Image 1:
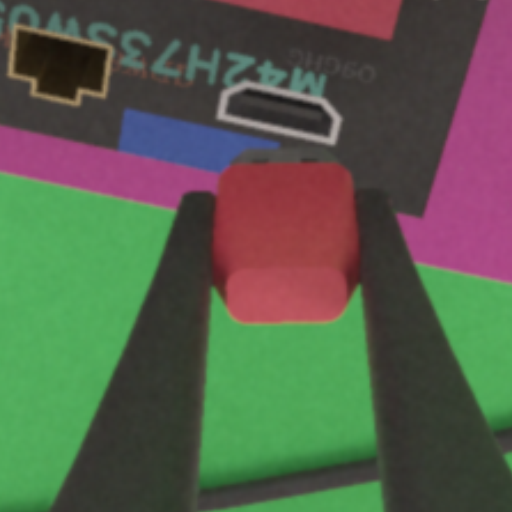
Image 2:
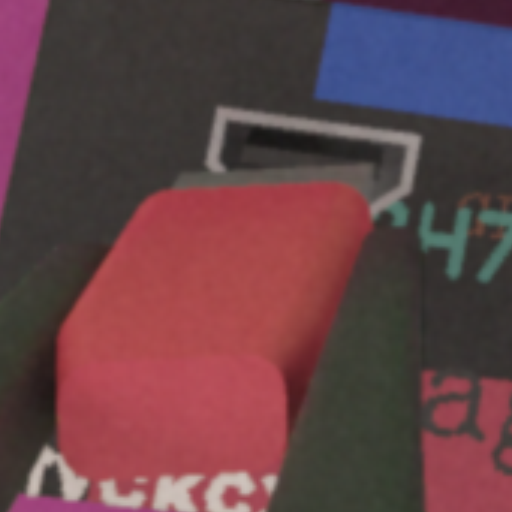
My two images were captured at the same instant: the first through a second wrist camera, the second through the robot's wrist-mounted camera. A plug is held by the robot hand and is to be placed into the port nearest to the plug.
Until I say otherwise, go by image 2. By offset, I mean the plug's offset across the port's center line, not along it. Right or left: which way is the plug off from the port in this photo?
It's off to the left.
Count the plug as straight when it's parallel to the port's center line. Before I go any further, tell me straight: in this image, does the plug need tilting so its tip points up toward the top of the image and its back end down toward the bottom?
No
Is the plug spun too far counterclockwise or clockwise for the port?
Counterclockwise
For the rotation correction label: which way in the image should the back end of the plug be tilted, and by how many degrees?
Right, 6.3°
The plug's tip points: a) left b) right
b
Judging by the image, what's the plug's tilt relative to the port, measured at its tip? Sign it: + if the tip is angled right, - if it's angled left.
6.3°
